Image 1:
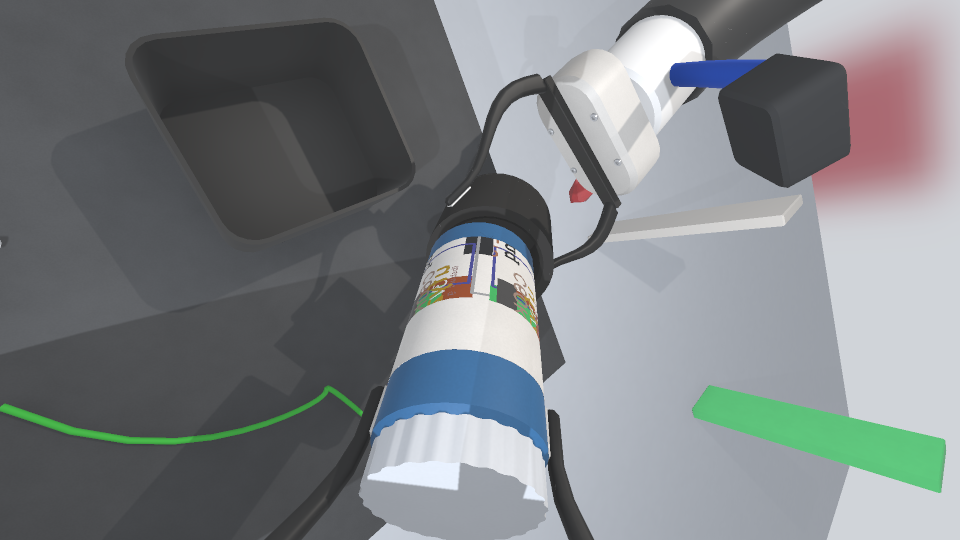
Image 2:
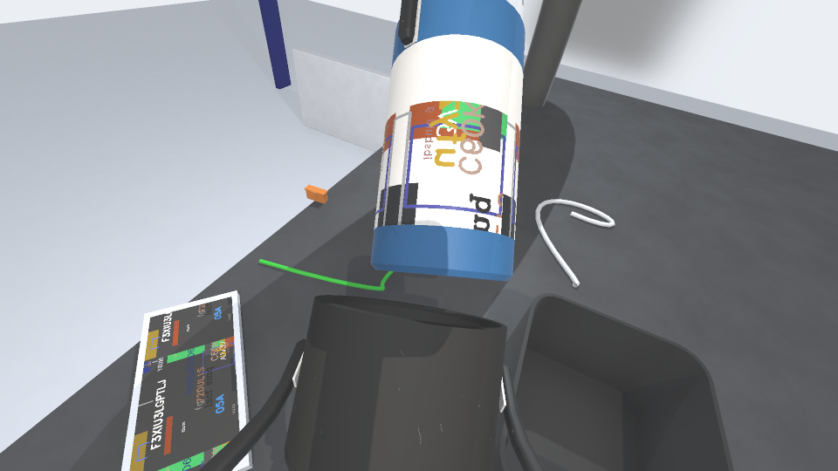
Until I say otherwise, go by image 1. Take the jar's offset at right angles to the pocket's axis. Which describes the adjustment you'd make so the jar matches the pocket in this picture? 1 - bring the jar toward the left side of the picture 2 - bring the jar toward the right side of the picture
2
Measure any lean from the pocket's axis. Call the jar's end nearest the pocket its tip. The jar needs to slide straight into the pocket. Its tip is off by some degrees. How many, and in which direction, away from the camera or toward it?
2 degrees, toward the camera.
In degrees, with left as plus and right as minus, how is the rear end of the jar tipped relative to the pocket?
-4°
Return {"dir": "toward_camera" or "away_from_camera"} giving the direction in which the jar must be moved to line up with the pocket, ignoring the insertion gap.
{"dir": "away_from_camera"}
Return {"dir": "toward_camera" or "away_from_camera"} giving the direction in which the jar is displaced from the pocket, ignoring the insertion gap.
{"dir": "toward_camera"}
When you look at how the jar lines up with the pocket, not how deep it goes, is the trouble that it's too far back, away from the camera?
No
